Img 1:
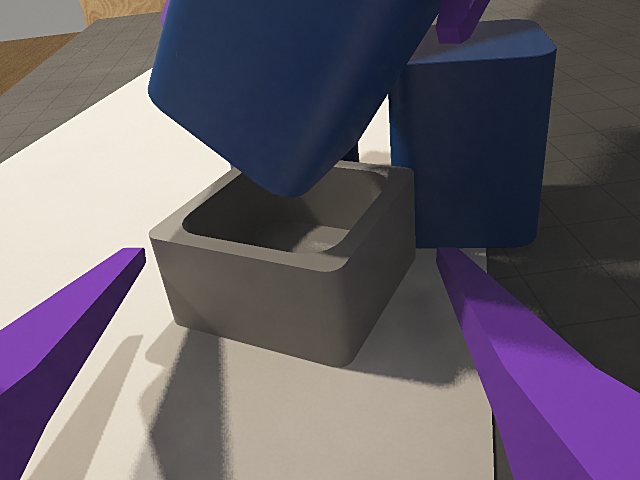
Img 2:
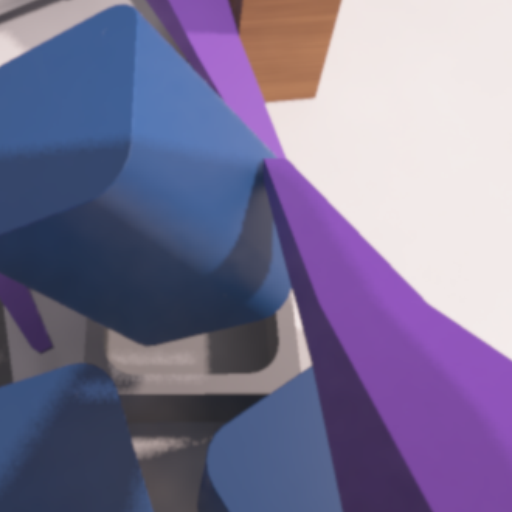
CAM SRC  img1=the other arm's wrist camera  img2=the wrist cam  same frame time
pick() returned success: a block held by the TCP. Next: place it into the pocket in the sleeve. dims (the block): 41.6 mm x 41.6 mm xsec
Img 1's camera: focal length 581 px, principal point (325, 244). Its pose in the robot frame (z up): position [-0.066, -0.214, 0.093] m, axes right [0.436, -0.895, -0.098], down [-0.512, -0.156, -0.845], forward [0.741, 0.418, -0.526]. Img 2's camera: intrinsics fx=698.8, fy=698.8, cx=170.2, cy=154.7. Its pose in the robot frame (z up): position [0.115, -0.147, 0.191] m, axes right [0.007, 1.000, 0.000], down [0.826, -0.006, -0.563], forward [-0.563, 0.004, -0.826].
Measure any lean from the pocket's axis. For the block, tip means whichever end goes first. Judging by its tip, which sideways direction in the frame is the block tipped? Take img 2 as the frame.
Right

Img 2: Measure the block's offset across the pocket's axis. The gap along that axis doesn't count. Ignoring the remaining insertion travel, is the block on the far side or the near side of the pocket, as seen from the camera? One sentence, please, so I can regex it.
It is on the far side.

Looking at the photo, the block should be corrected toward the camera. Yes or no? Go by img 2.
Yes
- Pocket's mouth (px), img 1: (287, 200)
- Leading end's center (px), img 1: (263, 112)
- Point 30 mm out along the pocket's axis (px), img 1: (269, 82)
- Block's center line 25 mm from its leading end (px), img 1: (304, 19)
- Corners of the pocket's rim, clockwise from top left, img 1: (168, 229), (259, 158), (396, 173), (326, 259)
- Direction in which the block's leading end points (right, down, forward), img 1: [-0.41, 0.60, 0.69]
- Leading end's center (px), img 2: (203, 245)
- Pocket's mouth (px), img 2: (190, 290)
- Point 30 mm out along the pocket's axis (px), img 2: (193, 234)
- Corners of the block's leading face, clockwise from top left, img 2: (133, 194), (279, 140), (296, 312), (126, 353)
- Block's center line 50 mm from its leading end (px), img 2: (54, 133)
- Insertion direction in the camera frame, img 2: [0.00, 0.56, 0.83]
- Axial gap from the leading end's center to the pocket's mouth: 23 mm
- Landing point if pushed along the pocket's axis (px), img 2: (200, 287)
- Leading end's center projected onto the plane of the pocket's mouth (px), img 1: (277, 200)

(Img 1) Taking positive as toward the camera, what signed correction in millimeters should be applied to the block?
+1 mm

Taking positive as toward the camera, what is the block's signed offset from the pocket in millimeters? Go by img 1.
-1 mm
